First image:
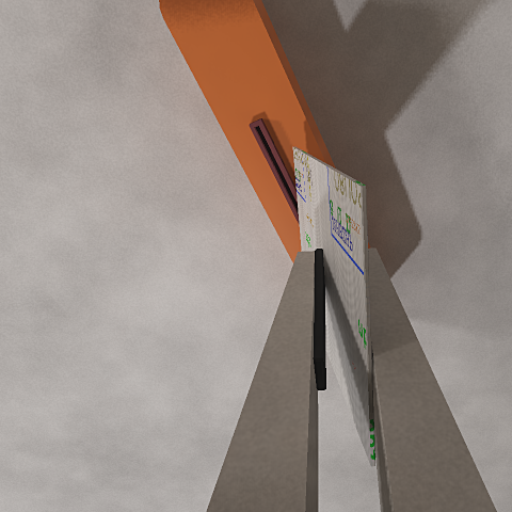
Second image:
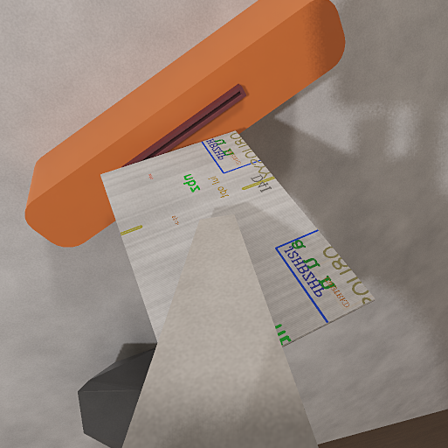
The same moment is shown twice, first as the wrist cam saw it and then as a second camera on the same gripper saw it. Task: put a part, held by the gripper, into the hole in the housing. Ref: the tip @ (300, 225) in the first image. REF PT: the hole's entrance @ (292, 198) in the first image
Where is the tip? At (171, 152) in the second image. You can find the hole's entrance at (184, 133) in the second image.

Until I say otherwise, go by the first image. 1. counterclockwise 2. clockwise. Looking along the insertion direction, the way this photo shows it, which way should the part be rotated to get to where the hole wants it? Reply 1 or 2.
1
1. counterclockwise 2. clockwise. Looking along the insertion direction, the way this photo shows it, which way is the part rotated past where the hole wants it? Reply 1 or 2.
2
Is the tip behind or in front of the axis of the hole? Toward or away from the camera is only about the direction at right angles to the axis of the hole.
Behind
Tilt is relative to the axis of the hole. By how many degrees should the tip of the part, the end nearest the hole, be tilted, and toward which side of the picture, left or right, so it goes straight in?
9° to the right
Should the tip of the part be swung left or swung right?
It should be swung right.
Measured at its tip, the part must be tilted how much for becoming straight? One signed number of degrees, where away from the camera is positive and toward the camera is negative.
-7°
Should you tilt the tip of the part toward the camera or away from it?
toward
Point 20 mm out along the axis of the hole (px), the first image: (289, 216)
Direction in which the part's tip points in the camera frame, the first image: [-0.27, -0.29, 0.92]
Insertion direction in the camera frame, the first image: [-0.09, -0.39, 0.92]
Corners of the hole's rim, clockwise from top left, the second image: (129, 169), (237, 93), (239, 95), (132, 172)
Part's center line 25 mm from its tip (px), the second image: (194, 191)
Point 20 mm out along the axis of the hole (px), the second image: (196, 153)
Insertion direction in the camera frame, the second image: [-0.34, -0.57, 0.75]
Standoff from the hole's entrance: 8 mm
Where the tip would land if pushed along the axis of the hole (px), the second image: (167, 144)
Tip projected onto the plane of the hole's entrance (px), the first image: (301, 218)
